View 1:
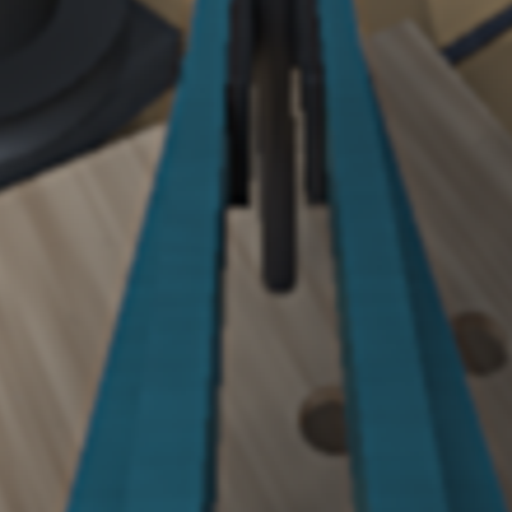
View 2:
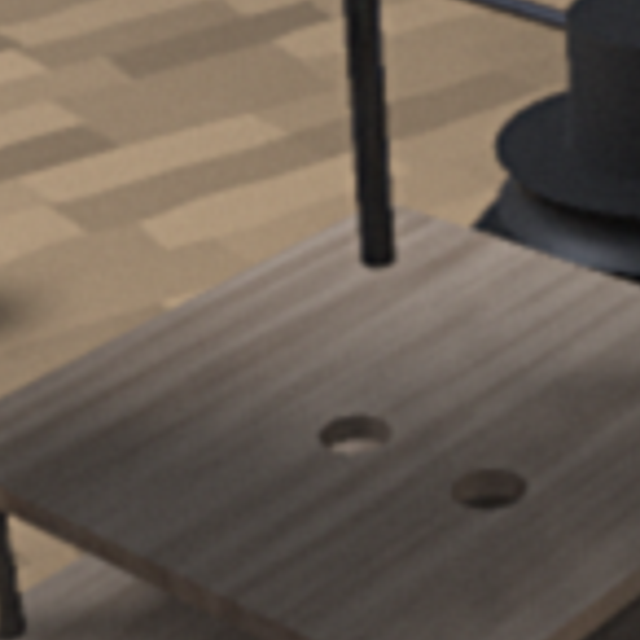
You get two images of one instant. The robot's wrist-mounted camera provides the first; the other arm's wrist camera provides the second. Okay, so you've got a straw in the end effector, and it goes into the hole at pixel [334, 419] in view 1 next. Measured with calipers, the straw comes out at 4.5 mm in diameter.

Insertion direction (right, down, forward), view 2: [0.03, 0.85, 0.52]
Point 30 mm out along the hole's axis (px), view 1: (337, 278)
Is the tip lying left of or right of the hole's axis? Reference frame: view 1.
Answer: Left
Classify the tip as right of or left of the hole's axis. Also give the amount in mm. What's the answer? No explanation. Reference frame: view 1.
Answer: 6.8 mm left
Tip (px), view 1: (279, 279)
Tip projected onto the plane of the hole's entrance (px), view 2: (387, 398)
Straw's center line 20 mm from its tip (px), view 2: (368, 112)
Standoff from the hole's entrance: 19.8 mm
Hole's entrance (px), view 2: (355, 433)
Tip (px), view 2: (378, 261)
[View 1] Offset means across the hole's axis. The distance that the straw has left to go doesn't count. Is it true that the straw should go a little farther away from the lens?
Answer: No
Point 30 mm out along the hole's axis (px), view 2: (339, 218)
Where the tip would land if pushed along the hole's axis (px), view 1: (281, 370)
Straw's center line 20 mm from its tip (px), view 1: (277, 175)
